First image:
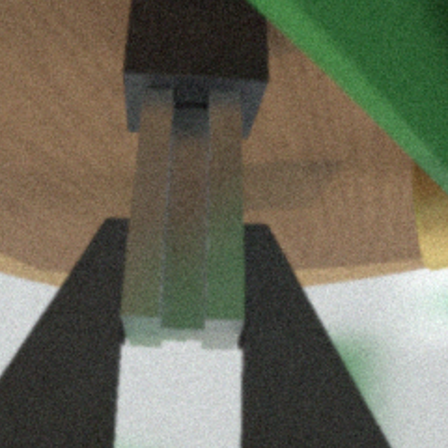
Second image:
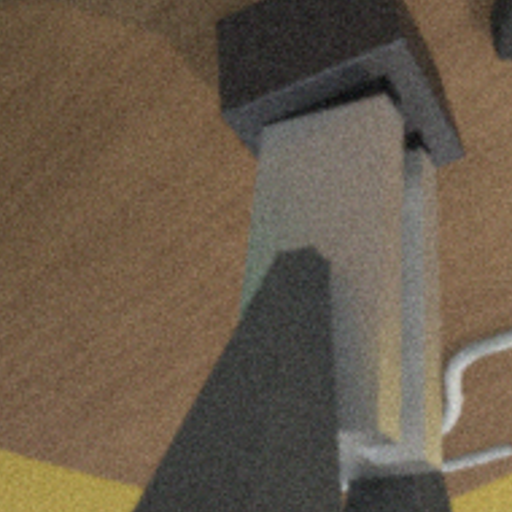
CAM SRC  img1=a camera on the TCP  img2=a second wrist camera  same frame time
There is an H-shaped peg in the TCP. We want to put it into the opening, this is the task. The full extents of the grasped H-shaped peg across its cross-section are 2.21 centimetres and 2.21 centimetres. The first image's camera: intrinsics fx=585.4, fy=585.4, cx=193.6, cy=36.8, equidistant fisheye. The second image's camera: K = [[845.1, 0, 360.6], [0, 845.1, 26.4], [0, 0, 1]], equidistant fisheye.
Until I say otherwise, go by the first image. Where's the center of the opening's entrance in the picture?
x=191, y=110

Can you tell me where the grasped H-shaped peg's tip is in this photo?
x=191, y=118

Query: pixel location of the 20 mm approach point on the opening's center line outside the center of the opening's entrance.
x=188, y=187

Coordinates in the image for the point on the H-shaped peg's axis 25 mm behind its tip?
x=187, y=209

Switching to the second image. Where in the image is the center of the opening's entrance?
x=350, y=139

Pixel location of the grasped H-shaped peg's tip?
x=351, y=149

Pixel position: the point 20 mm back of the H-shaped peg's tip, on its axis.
x=346, y=251

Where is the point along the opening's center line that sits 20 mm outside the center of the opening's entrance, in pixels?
x=368, y=232

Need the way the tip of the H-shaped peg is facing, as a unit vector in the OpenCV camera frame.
[0.03, -0.71, 0.71]

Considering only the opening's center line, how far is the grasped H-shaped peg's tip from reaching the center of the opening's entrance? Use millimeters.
2 mm

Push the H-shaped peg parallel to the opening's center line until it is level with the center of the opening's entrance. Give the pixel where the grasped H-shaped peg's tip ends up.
x=349, y=139

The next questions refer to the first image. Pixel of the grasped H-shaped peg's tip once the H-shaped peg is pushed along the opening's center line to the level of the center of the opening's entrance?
x=191, y=110

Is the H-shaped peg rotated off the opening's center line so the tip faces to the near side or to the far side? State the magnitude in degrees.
12° to the far side

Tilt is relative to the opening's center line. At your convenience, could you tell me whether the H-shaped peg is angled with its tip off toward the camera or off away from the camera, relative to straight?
Away

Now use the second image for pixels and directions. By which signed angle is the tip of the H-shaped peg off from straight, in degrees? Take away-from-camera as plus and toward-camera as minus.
-4°
